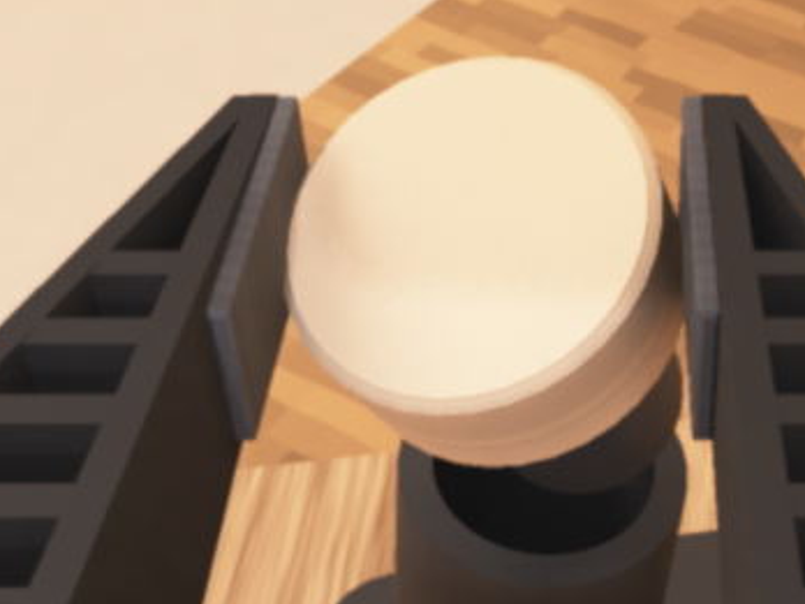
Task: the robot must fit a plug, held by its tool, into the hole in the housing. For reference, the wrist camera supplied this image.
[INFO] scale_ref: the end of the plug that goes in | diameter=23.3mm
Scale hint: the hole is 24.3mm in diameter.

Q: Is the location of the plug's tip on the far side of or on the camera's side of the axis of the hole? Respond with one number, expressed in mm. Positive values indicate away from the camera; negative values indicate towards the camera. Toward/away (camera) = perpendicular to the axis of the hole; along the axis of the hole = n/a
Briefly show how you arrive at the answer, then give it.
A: Tip at [584, 393], hole at [544, 463]
Gap along the axis ≈ 8.2 mm
Pushed straight in, it lands at [577, 445]
Its miss has a component of 21.9 px away from the camera
Scale that way ≈ 7.01 px/mm
Offset = 21.9 / 7.01 = 3.1 mm
Final answer: 3.1

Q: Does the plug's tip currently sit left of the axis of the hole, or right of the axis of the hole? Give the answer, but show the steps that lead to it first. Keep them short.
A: Tip at [584, 393], hole at [544, 463]
Gap along the axis ≈ 8.2 mm
Pushed straight in, it lands at [577, 445]
Its miss has a component of 30.6 px right
Scale that way ≈ 9.09 px/mm
Offset = 30.6 / 9.09 = 3.4 mm
Final answer: Right

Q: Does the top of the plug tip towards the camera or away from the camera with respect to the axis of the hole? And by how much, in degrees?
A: Towards, 25°

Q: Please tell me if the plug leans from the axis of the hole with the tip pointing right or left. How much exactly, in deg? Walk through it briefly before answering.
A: Tip at [584, 393]
30 mm back along its center line: [506, 281]
If it were straight, that would be at [614, 174]
The difference has a component of 91.7 px left
At about 10.87 px/mm, that's 91.7 / 10.87 = 8.4 mm
Its top leans asin(8.4 / 30) = 16° that way, so its tip points right
Final answer: Right, 16°
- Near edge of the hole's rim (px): [531, 554]
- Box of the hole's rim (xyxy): [432, 381, 653, 555]
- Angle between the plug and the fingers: 66°
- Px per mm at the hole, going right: 9.2
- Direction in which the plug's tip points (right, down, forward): [0.22, 0.48, 0.85]
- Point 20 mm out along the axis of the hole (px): [559, 331]
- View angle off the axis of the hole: 41°
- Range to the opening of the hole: 15.9 cm
